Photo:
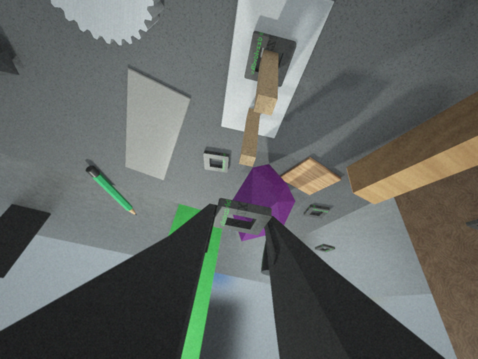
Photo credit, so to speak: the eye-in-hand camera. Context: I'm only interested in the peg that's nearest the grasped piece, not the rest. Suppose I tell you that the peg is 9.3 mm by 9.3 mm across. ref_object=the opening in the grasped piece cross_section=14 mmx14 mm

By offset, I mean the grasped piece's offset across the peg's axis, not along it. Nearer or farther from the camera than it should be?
nearer
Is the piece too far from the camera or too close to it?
Too close to the camera, by 2.0 mm.
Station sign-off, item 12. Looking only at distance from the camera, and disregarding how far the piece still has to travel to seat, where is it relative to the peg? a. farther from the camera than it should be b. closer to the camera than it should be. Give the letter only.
b
